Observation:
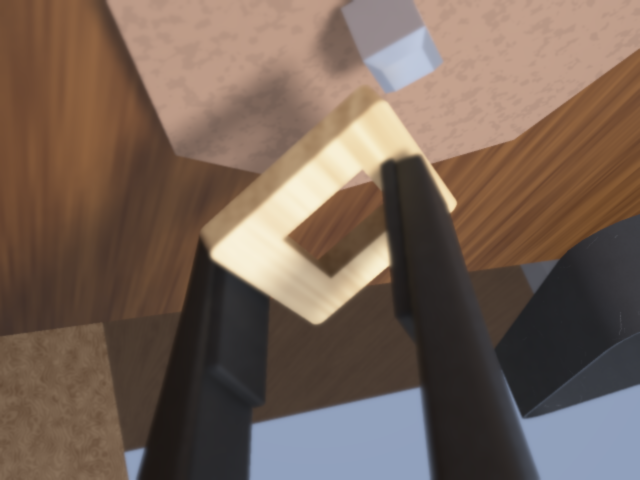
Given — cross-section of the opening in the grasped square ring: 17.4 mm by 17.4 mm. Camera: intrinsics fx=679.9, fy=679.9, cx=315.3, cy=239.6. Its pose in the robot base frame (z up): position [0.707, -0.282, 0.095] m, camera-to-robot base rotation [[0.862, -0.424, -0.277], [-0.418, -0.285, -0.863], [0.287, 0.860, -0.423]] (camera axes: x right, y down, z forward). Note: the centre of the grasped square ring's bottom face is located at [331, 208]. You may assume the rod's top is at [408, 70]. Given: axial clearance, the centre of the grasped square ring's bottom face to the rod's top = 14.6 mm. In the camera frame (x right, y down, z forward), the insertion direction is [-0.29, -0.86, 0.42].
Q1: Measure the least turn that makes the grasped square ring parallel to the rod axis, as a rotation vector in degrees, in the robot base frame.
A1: [9, -18, 0]

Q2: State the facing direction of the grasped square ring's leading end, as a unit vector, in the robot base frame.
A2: [-0.30, -0.16, -0.94]

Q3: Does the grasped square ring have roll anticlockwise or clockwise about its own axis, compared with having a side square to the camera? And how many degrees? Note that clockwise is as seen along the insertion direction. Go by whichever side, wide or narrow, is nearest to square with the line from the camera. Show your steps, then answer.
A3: Across its leading end, its midline runs from [256, 274] to [408, 140]
Square to the camera, that would run from [251, 271] to [411, 145]
So it's rolled about 5° anticlockwise
Final answer: Anticlockwise, 5°

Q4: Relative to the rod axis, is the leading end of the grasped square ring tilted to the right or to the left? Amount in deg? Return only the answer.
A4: Left, 16°

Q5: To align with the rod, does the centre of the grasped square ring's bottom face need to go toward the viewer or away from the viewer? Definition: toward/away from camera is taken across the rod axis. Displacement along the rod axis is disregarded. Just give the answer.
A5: Toward

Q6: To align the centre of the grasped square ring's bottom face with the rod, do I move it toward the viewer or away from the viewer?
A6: Toward

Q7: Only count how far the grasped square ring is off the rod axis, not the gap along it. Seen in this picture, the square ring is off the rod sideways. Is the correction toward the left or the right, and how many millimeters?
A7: Toward the right, 21.1 mm

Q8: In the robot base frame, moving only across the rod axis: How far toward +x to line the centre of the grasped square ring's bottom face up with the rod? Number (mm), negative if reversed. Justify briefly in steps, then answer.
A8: Move to the right ≈ 21.1 mm, along [0.99, -0.17, 0.00]
Move away from the viewer ≈ -8.5 mm, along [-0.17, -0.99, 0.00]
x: 21.1 × 0.99 + -8.5 × -0.17 = 22.3 mm
Final answer: 22.3

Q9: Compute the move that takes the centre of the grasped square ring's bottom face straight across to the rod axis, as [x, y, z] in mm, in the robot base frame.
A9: [22.3, 4.8, 0.0]

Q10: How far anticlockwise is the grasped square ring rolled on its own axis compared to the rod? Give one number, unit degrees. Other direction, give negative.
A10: 0

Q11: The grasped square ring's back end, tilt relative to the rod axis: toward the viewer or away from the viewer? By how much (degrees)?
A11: Toward, 12°

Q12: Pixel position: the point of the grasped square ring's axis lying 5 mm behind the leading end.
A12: [345, 226]

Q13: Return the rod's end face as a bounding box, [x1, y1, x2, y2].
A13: [381, 47, 434, 91]

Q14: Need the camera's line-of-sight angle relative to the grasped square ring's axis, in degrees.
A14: 51°

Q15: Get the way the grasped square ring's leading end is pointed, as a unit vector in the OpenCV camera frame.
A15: [-0.46, -0.64, 0.62]

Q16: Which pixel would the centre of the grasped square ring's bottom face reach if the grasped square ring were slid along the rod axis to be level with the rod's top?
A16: [307, 142]

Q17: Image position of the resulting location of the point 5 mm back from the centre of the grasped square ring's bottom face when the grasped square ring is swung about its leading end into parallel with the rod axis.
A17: [339, 233]
